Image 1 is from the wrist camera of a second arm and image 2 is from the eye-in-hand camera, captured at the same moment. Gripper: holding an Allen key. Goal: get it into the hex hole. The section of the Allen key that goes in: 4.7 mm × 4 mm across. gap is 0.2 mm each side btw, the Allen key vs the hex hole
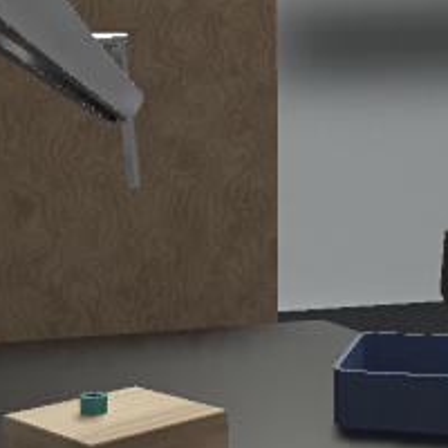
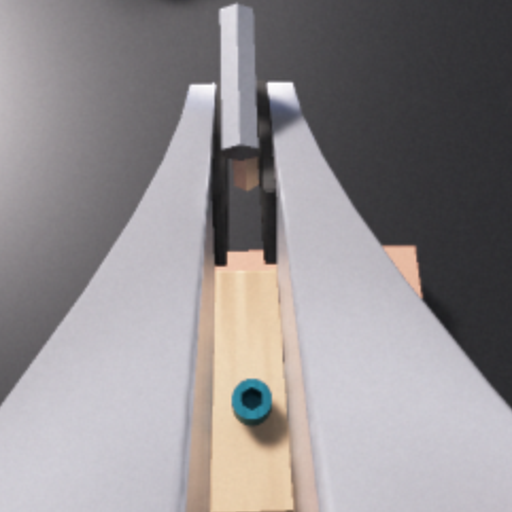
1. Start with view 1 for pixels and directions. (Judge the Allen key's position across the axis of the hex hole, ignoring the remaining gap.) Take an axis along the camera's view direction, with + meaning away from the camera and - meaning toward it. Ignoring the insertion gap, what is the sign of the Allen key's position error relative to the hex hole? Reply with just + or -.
+
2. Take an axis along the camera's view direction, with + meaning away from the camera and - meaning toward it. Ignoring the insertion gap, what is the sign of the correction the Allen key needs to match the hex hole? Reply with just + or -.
-
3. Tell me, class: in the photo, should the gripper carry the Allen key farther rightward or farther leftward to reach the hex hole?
It should carry it farther leftward.
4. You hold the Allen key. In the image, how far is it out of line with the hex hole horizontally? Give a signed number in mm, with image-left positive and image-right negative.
-14.2 mm
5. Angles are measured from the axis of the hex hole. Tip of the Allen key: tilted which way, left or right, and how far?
5° to the right
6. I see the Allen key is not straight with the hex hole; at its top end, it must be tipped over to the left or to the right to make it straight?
It must be tipped to the right.
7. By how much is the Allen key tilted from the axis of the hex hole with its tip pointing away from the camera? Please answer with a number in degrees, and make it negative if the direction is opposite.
3
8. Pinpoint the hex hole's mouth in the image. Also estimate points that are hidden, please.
(93, 395)
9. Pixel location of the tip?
(133, 187)
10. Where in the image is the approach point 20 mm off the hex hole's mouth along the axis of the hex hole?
(92, 333)
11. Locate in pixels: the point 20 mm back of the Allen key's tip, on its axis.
(127, 126)
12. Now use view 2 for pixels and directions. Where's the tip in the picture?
(246, 179)
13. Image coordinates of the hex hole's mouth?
(251, 398)
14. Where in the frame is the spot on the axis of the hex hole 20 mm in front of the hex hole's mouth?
(251, 370)
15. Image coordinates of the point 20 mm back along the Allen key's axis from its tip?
(243, 127)
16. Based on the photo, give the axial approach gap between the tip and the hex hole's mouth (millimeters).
66.1
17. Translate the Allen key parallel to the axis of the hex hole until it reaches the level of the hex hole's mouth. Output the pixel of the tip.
(249, 318)
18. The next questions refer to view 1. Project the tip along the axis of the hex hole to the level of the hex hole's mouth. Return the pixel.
(137, 385)
